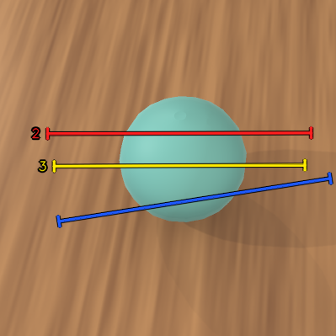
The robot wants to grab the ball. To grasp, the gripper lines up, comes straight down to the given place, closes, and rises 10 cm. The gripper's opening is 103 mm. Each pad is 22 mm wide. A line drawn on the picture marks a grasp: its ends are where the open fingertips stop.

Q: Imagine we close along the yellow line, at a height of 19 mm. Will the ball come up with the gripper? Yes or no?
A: Yes
